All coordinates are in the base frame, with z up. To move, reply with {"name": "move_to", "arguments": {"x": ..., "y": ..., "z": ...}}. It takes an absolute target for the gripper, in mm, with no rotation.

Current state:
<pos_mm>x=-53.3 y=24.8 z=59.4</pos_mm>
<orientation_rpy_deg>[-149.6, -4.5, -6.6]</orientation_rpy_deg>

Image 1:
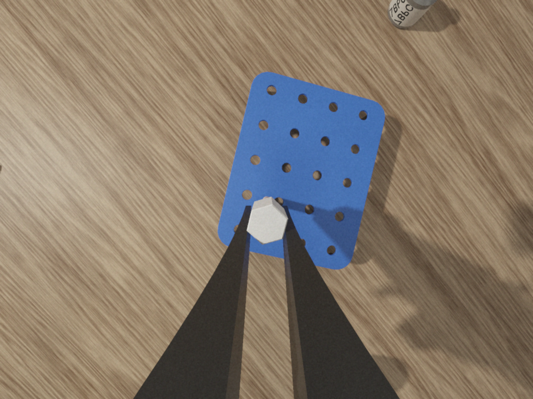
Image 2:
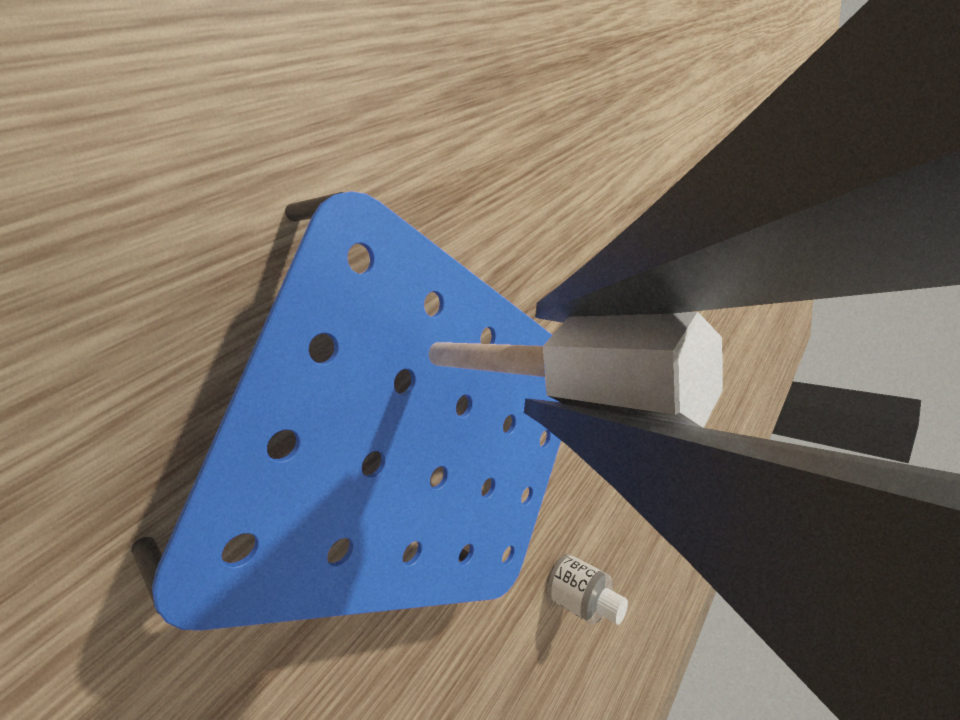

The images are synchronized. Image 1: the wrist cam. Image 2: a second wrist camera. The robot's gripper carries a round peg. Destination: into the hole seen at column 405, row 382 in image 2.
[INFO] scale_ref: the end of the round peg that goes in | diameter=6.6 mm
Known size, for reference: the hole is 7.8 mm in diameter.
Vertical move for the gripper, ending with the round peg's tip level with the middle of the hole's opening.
{"name": "move_to", "arguments": {"x": -53.3, "y": 24.8, "z": 49.5}}
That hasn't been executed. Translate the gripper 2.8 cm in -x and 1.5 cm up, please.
{"name": "move_to", "arguments": {"x": -81.3, "y": 24.8, "z": 74.4}}
